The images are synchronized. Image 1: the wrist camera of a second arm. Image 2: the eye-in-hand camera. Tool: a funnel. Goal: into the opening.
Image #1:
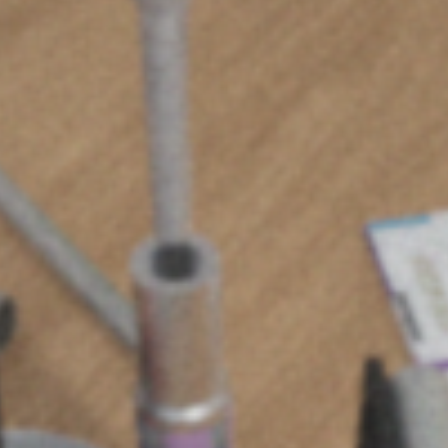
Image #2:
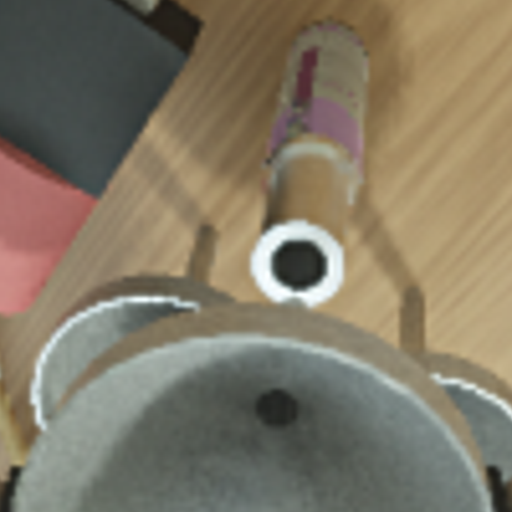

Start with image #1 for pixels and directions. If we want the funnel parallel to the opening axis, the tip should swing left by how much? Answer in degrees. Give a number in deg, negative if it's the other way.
-1
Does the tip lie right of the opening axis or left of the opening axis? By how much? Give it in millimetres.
left, 0.3 mm
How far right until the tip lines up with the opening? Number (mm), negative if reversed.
0.3
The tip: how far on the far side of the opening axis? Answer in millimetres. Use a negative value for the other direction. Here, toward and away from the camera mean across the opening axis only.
-4.1
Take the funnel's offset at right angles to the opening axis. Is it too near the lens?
Yes
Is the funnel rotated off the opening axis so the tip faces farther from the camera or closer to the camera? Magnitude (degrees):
closer, 10 degrees
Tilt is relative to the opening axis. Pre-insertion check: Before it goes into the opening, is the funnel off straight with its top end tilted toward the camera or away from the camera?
Its top end is tilted 10° away from the camera.
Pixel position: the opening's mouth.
[175, 261]
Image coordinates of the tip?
[171, 234]
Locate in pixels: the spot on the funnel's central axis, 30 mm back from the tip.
[165, 71]
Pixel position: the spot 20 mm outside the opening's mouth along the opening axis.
[170, 172]
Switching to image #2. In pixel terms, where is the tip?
[293, 312]
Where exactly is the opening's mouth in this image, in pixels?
[298, 265]
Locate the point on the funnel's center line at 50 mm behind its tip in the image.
[272, 434]
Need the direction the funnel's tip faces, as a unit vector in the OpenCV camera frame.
[0.08, -0.51, 0.86]
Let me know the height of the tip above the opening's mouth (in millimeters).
9.8 mm
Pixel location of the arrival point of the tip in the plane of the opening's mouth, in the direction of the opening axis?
[297, 285]
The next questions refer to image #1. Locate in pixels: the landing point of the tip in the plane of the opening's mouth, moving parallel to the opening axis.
[174, 276]
